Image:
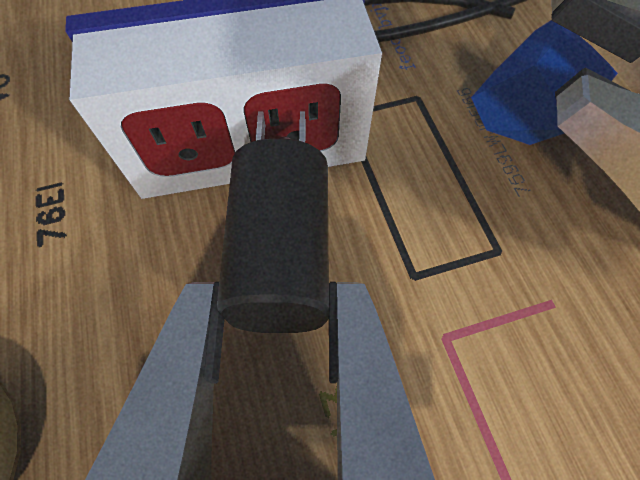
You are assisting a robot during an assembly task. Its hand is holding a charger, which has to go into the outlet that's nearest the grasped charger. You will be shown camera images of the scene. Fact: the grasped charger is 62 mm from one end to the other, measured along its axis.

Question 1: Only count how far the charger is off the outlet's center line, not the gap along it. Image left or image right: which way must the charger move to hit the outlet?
Image right
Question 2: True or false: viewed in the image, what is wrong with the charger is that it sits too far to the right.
False
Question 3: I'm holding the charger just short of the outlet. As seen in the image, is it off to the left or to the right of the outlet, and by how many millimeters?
To the left, 4 mm
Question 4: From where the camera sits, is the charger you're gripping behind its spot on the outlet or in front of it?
In front
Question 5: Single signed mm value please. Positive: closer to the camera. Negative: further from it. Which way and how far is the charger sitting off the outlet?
3
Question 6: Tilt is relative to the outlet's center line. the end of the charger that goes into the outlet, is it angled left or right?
right
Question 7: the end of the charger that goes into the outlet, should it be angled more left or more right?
left
